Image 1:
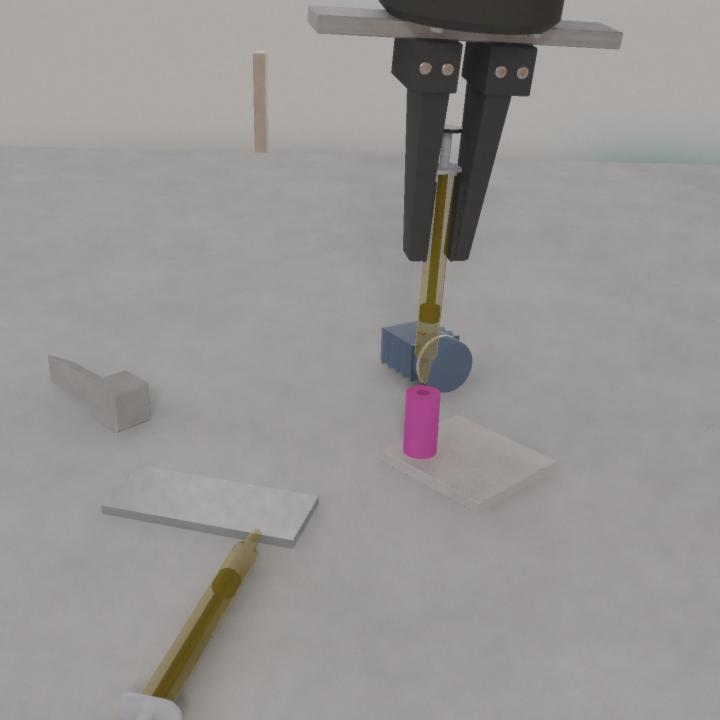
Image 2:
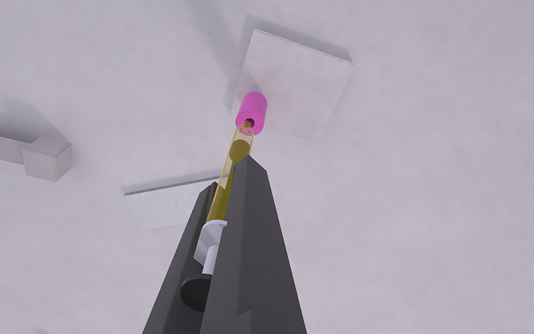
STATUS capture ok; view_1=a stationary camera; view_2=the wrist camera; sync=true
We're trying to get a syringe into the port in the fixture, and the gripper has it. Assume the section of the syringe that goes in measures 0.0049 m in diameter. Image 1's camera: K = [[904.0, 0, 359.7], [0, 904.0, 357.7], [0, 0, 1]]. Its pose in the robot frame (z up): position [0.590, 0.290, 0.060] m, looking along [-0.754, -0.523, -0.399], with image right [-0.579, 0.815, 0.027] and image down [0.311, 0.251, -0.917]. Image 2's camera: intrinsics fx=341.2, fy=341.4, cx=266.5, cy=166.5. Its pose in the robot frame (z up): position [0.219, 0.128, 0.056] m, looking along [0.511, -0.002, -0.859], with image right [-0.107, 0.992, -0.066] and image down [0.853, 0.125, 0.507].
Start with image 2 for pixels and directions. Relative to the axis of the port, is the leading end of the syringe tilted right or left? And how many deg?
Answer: left, 1 degree
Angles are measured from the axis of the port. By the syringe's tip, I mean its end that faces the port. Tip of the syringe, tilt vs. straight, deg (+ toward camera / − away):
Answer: -2°
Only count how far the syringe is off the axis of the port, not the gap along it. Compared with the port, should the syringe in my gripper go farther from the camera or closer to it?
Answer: It should go farther from the camera.
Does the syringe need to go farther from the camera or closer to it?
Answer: Farther from the camera, by 1 mm.
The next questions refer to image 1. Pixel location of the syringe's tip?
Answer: (423, 381)
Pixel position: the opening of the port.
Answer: (423, 392)
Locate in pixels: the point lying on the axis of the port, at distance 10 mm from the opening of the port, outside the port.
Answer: (424, 371)
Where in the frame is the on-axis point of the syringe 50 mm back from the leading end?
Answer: (434, 267)
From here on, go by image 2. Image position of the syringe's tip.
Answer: (246, 124)
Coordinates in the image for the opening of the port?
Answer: (249, 123)
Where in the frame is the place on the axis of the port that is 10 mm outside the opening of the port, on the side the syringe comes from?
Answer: (247, 131)
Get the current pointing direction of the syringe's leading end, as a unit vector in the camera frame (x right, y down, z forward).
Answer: [0.04, -0.48, 0.87]
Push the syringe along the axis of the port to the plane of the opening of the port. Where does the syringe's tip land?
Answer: (247, 120)
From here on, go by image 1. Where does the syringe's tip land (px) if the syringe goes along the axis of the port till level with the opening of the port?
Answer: (422, 390)
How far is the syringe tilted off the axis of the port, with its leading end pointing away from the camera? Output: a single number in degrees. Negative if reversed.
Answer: -1
